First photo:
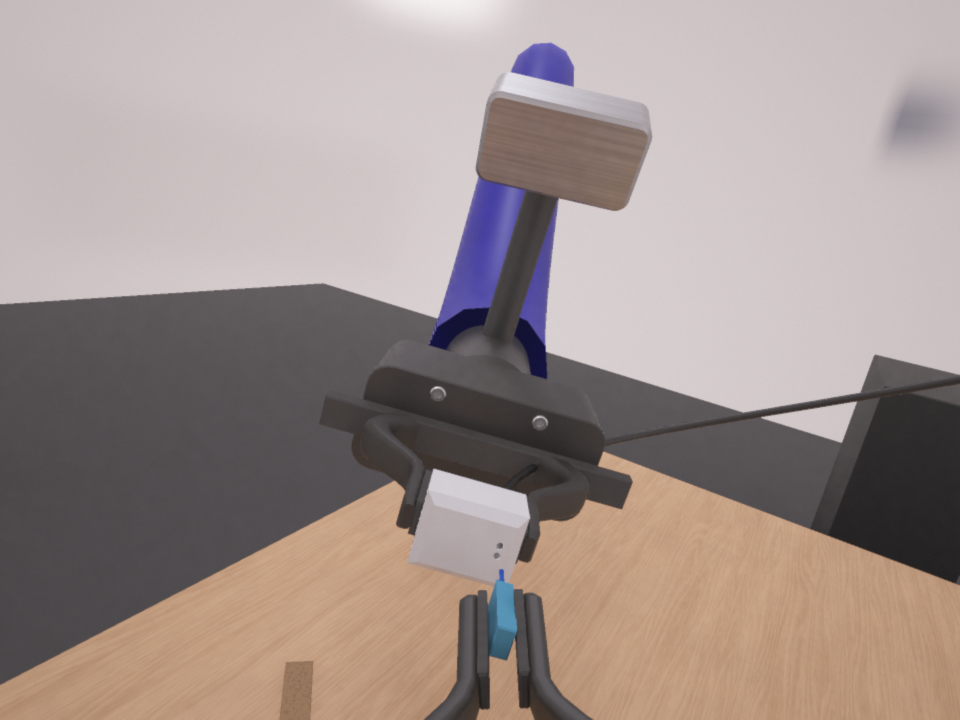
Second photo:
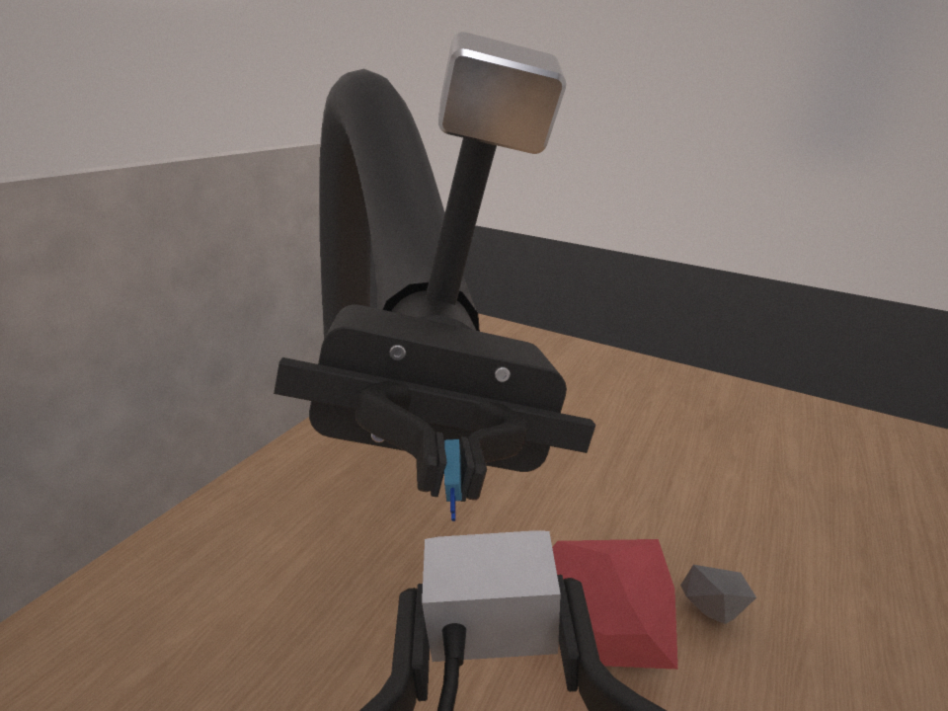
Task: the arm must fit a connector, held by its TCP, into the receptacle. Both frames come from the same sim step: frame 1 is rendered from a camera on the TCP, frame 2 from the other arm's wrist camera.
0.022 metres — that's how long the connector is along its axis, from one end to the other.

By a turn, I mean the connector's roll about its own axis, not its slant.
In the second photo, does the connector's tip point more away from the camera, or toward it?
Toward

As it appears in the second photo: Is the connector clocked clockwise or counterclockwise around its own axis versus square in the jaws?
Counterclockwise

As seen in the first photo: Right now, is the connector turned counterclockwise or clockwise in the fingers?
Clockwise
